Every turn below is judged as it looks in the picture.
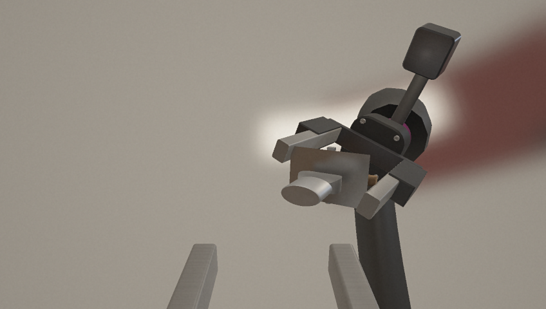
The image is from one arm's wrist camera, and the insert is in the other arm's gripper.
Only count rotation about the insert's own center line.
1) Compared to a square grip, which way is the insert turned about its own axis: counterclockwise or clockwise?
Counterclockwise
